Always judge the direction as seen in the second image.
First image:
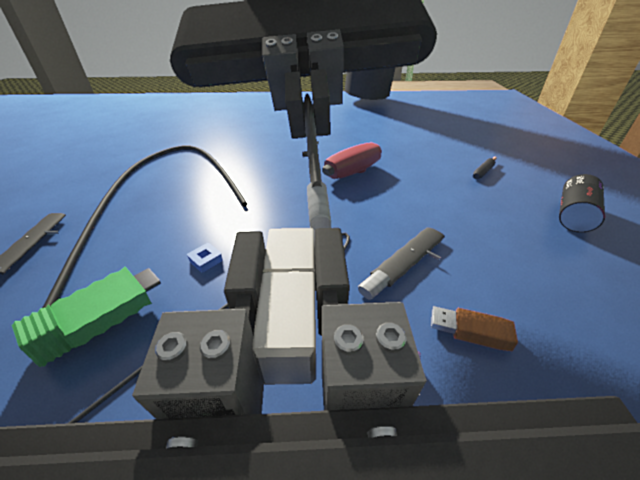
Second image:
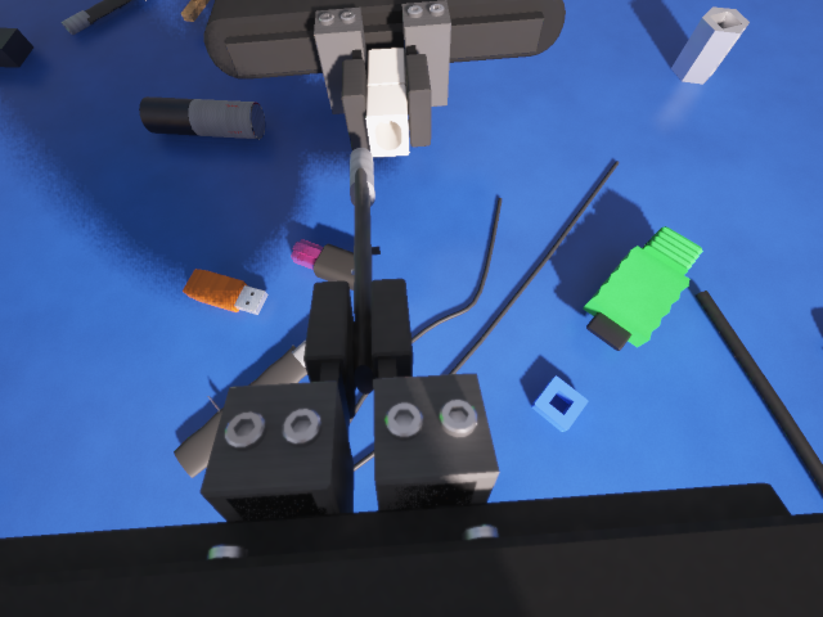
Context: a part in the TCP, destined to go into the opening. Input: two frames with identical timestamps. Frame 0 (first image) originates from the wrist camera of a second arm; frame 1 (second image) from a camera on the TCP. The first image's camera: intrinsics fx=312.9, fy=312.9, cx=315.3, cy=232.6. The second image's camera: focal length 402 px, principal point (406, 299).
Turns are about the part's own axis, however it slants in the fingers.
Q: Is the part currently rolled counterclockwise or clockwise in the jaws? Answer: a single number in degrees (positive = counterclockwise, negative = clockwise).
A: 0
